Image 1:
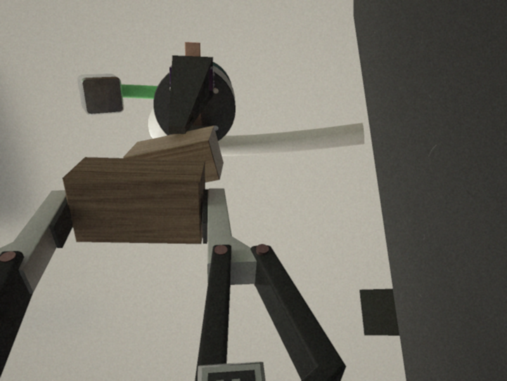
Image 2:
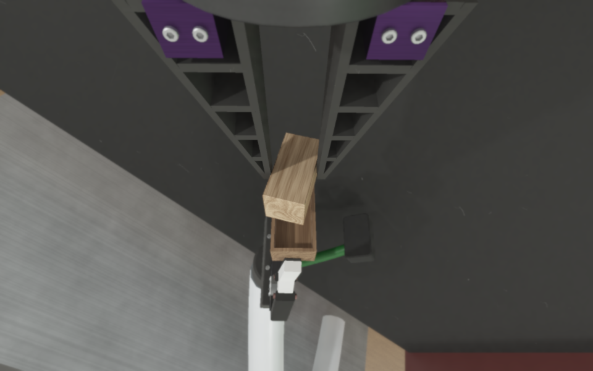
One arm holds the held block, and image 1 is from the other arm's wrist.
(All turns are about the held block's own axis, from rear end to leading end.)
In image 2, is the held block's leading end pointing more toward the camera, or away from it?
Away
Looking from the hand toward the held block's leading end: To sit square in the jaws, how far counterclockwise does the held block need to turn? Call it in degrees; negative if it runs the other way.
15
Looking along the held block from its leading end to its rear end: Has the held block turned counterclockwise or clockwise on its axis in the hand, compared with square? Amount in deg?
Counterclockwise, 15°
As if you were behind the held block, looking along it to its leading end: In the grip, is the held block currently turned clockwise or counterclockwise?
Clockwise
